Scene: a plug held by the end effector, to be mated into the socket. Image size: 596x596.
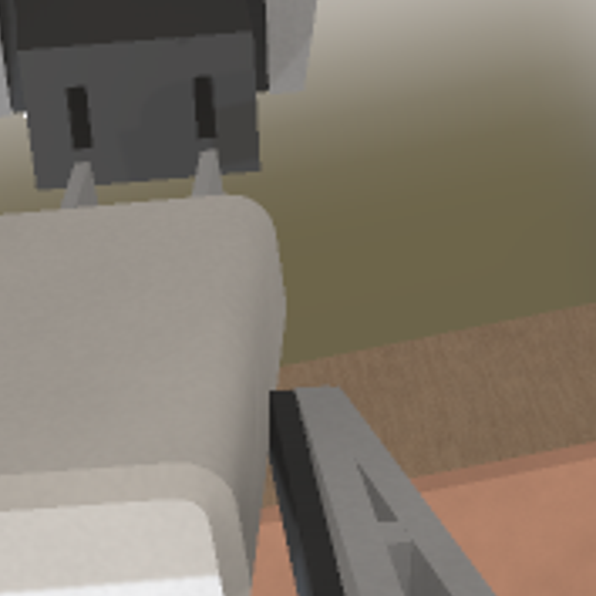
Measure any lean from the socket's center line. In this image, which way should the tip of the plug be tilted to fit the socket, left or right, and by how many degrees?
Left, 9.5 degrees
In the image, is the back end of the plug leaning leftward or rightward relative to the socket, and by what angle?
Leftward, 9.5°
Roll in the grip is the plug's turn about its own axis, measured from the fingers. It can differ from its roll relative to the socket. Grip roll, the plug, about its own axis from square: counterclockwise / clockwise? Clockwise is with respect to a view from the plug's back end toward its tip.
Counterclockwise
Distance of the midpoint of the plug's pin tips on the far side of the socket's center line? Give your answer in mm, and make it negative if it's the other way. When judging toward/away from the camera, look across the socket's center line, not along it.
+4
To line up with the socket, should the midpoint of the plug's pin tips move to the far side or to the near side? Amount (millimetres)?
4 mm to the near side
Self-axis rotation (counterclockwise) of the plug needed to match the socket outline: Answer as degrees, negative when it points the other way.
-5.2
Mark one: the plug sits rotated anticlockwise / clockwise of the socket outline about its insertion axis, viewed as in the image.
anticlockwise
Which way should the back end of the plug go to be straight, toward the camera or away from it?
Away from the camera, by 2.2°.
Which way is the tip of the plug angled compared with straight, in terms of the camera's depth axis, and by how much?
Away from the camera, 2.2°
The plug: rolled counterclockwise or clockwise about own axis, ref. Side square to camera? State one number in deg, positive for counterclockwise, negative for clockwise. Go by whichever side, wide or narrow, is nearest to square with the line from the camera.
+23.2
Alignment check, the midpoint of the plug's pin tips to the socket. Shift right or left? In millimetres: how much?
0 mm
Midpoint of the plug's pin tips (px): [151, 183]
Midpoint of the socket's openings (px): [142, 112]
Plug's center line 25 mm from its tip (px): [118, 311]
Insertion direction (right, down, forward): [-0.11, -0.64, 0.76]
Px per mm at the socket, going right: 9.9
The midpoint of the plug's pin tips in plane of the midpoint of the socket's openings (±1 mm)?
No
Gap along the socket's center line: 7 mm
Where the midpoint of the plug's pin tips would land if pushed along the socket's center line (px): [147, 150]
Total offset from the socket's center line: 4 mm
